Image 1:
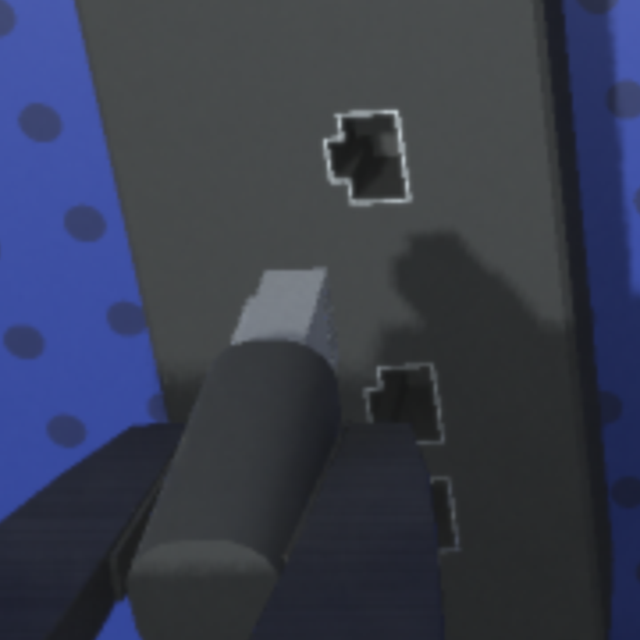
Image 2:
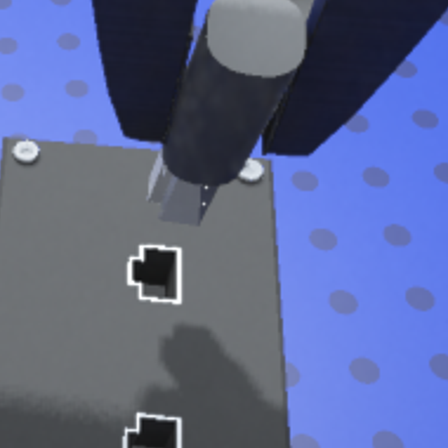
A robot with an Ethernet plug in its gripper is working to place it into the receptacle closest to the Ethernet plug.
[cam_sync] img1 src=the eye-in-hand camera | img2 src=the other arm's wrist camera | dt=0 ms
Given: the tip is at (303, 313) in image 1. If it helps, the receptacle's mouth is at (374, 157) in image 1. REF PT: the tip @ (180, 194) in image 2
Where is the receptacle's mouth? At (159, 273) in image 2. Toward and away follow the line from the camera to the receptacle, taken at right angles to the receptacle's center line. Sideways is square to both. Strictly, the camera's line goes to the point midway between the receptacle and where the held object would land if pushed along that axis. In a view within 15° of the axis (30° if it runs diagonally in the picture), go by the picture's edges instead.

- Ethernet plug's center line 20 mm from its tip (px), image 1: (266, 427)
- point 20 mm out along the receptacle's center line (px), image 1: (342, 224)
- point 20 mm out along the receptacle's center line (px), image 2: (179, 218)
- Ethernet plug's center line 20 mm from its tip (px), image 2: (210, 130)
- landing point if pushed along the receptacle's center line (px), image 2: (148, 290)
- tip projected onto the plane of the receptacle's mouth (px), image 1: (361, 188)

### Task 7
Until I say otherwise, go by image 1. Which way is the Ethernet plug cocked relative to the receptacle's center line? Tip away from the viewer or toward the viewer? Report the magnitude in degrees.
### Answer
3° toward

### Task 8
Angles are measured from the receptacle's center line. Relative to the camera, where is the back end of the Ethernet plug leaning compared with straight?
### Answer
Away from the camera

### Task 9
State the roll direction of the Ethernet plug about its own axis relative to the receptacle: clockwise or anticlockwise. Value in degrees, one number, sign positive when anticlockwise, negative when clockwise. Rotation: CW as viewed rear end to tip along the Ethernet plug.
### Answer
-3

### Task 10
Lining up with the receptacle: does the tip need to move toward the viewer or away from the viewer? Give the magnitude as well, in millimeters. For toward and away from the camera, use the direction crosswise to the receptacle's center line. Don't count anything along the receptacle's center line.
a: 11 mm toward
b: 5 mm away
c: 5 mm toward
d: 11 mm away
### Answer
c

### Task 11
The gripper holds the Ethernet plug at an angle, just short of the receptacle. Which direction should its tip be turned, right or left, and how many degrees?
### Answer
Right, 4 degrees

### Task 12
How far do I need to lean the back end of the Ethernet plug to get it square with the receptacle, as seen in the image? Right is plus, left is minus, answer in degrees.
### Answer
-4°

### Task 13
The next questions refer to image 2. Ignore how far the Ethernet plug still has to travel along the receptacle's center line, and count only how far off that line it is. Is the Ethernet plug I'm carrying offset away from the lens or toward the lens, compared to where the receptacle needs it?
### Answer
It's offset toward the lens.
